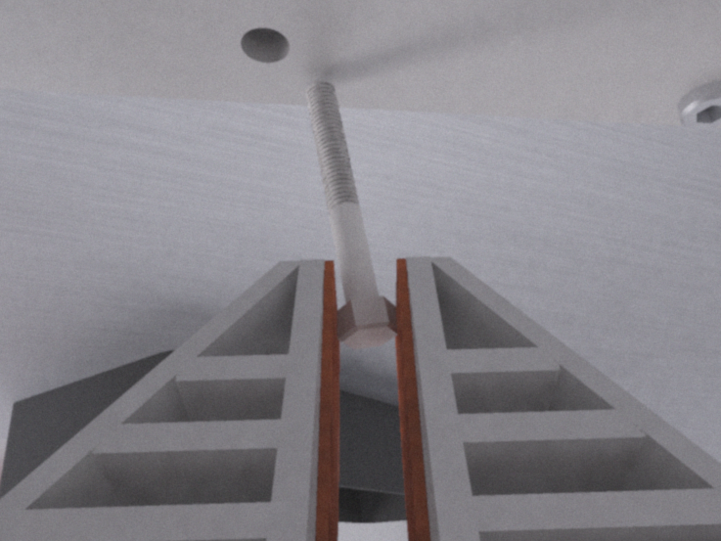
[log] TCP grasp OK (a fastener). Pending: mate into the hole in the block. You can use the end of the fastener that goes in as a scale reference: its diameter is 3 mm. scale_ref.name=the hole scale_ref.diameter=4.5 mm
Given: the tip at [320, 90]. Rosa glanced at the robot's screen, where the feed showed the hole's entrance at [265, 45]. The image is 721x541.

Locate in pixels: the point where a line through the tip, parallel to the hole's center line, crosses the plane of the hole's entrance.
[320, 79]

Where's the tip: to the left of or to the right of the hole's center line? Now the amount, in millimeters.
5.3 mm right

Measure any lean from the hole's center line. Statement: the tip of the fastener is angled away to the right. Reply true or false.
false

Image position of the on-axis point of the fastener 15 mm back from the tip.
[345, 217]

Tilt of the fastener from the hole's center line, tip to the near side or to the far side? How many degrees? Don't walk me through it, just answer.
4 degrees to the far side

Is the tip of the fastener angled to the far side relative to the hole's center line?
yes

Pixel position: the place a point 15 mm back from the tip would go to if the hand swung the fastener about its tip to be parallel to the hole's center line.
[319, 224]

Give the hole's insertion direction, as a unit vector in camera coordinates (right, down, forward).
[-0.03, -0.93, 0.36]

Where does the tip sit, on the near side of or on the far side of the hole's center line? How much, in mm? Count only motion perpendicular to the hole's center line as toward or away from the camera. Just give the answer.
4.2 mm to the far side

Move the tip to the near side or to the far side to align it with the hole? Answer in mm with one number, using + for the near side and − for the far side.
4.2

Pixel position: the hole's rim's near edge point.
[264, 27]

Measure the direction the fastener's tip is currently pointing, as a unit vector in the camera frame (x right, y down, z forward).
[-0.19, -0.90, 0.40]
